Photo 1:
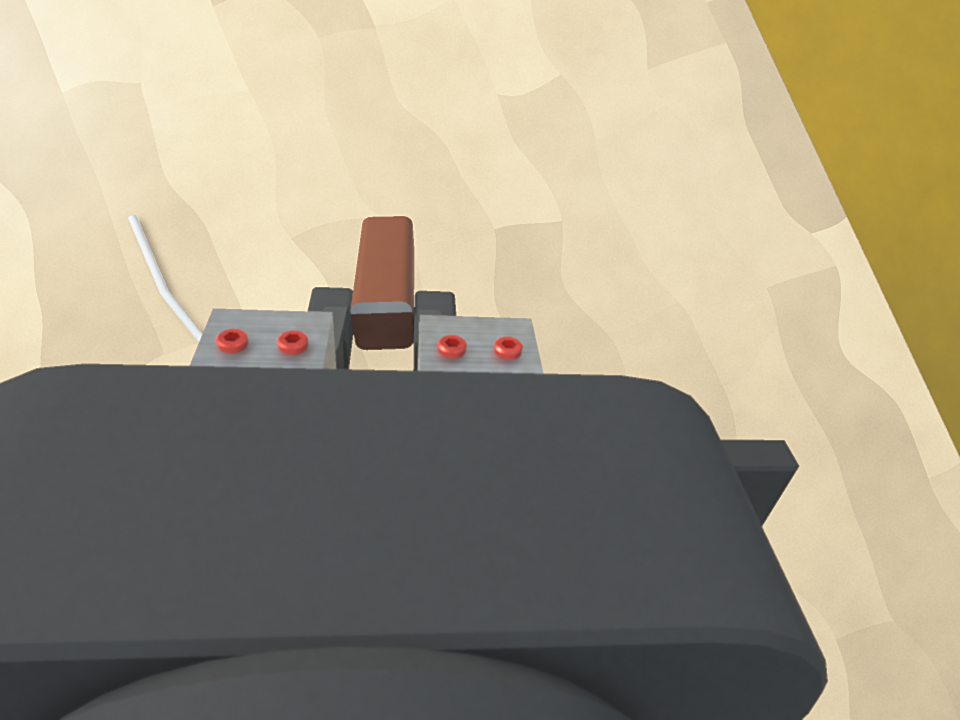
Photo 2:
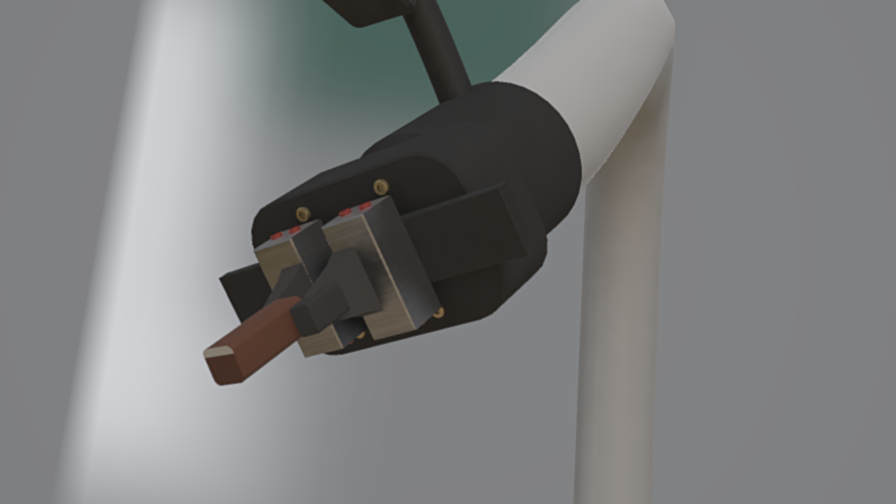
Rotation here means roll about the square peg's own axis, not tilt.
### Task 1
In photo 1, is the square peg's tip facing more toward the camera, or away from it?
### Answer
away
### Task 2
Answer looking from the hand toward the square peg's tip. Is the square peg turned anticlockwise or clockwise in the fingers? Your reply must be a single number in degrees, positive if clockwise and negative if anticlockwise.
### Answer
-5
